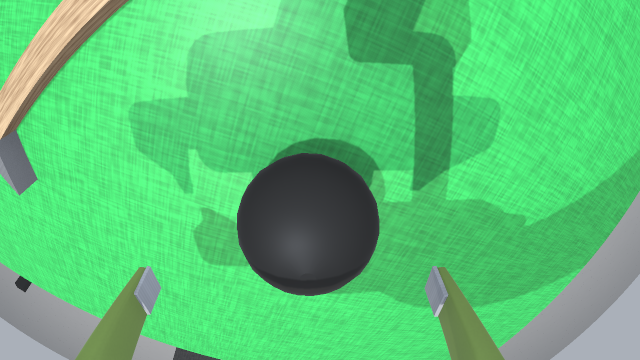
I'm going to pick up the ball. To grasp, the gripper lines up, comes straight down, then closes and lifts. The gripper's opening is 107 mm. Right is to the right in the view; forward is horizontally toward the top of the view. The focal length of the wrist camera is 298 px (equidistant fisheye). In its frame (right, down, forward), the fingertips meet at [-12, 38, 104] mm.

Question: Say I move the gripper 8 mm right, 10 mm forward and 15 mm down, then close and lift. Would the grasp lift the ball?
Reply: Yes.
